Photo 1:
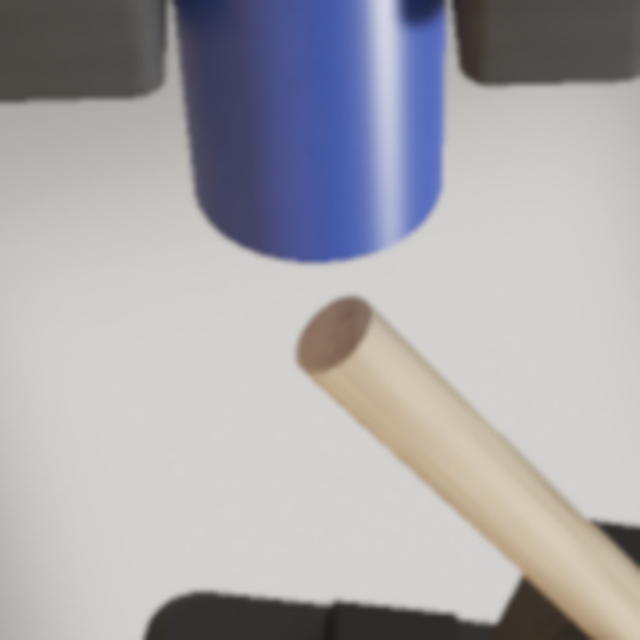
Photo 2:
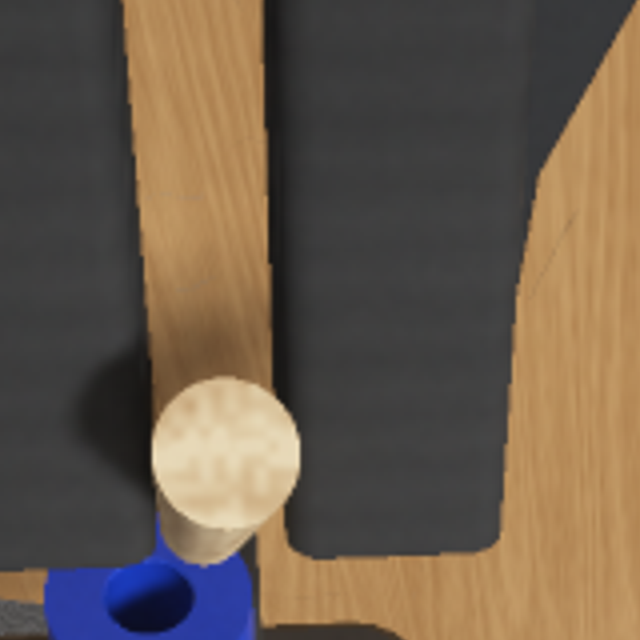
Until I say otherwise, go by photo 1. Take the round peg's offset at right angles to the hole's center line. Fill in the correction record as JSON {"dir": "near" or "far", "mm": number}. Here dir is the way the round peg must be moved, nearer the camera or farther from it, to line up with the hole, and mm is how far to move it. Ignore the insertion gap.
{"dir": "far", "mm": 4.1}
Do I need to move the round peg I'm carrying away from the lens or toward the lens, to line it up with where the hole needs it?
I need to move it away from the lens.
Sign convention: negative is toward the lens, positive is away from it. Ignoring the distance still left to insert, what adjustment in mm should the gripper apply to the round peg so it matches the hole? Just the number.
4.1
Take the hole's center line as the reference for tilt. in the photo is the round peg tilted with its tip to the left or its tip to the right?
left
